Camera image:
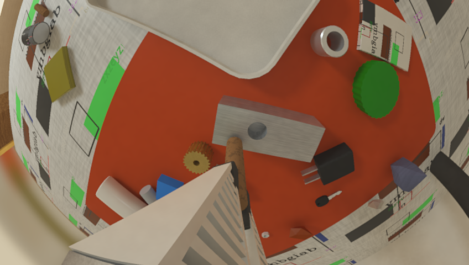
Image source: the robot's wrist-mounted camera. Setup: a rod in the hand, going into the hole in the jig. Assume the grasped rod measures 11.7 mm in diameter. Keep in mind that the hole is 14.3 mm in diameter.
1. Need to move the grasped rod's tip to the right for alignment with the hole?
yes

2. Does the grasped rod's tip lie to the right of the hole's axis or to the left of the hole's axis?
left

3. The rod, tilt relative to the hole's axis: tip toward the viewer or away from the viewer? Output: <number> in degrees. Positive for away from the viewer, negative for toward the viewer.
2

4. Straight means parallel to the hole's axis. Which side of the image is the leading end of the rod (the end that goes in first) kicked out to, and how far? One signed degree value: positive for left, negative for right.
4°

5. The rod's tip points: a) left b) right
a

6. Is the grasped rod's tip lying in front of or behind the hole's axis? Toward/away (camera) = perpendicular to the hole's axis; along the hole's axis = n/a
behind
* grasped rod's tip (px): (234, 143)
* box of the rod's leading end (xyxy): [226, 136, 242, 150]
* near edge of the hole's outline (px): (257, 122)
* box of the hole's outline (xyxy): [247, 122, 267, 139]
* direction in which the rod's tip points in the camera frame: [0.00, -0.40, 0.92]
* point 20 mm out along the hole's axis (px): (258, 144)
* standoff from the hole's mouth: 2.1 mm
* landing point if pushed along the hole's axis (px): (234, 142)
